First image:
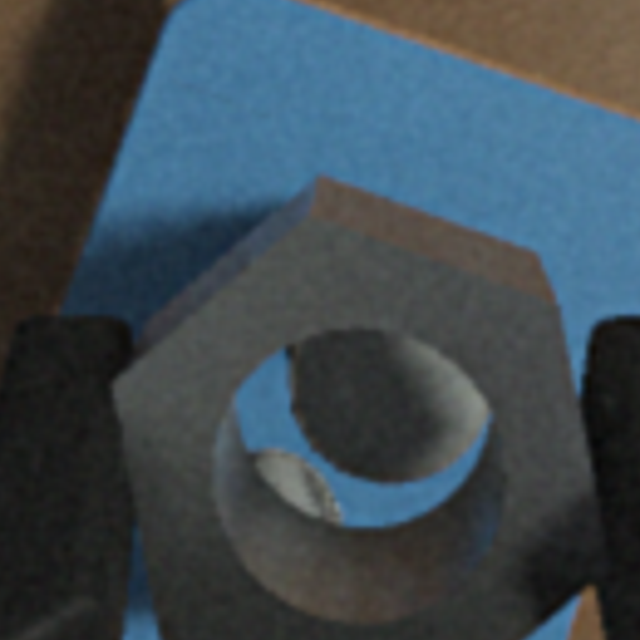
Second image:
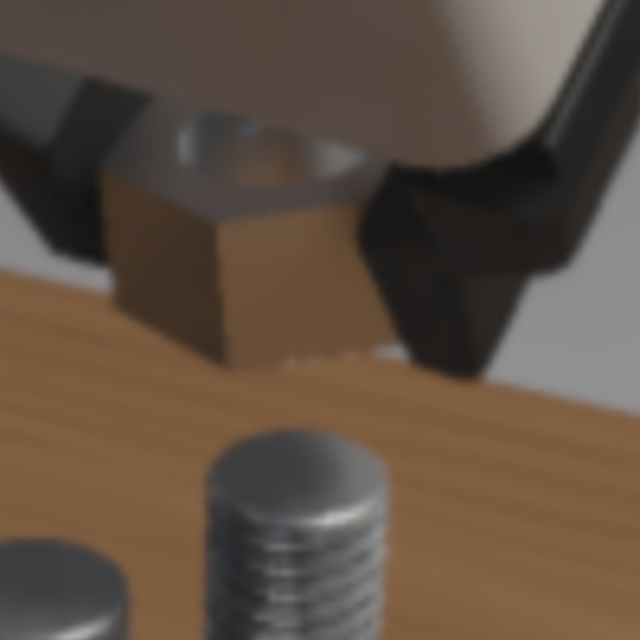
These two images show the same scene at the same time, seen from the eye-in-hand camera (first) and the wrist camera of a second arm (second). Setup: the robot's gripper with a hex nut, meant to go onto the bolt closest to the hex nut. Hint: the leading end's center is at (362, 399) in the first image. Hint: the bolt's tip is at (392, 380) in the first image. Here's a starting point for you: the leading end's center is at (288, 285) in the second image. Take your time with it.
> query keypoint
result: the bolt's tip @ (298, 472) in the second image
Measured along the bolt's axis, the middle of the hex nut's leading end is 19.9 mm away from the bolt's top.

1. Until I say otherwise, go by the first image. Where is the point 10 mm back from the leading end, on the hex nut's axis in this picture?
(360, 441)
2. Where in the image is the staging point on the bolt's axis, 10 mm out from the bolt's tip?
(401, 408)
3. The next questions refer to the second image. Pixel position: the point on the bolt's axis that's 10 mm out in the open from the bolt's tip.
(302, 391)
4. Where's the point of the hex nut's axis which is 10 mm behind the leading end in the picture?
(282, 200)
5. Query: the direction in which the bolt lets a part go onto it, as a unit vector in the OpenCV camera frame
[-0.02, 0.83, 0.55]
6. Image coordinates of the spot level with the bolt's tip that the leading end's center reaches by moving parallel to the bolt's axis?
(281, 449)
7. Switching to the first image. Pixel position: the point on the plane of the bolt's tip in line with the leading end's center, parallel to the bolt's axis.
(350, 345)
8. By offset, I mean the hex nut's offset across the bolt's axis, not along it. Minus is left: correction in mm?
4 mm
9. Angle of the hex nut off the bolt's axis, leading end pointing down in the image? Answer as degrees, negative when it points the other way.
-4
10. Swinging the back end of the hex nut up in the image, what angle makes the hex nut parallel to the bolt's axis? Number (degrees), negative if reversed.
4
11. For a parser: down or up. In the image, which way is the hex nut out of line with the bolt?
up
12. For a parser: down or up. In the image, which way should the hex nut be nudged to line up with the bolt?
down
